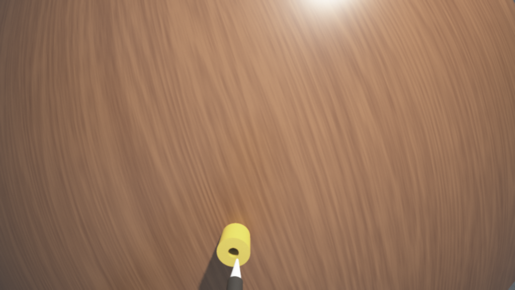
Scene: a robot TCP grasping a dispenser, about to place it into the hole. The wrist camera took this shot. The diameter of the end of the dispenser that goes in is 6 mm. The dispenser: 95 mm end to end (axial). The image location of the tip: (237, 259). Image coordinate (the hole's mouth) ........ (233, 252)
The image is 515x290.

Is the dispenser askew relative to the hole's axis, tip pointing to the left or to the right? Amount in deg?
1° left
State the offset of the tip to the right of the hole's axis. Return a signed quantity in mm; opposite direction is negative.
3
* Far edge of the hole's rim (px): (232, 257)
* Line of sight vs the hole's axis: 27°
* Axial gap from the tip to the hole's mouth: 9 mm
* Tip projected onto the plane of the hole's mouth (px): (237, 252)
